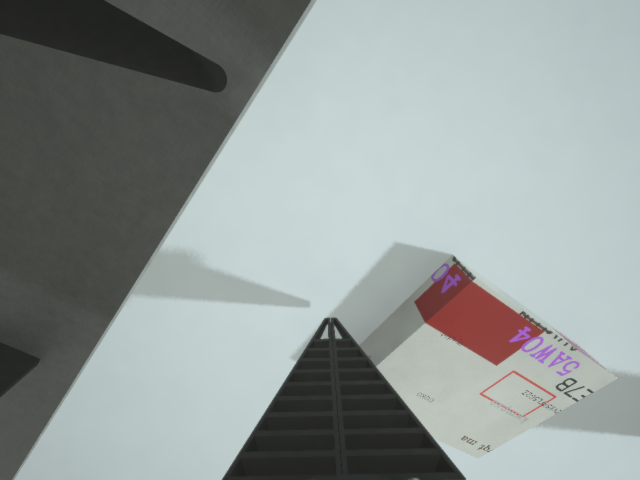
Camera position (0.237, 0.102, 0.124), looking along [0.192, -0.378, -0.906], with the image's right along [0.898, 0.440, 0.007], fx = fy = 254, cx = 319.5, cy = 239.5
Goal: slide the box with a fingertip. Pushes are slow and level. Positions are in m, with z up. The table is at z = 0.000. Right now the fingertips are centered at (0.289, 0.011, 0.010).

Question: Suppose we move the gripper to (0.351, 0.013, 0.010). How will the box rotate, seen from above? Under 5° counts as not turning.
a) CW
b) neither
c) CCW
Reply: b

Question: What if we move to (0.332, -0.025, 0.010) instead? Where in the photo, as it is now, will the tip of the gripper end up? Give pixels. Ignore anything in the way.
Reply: (364, 379)
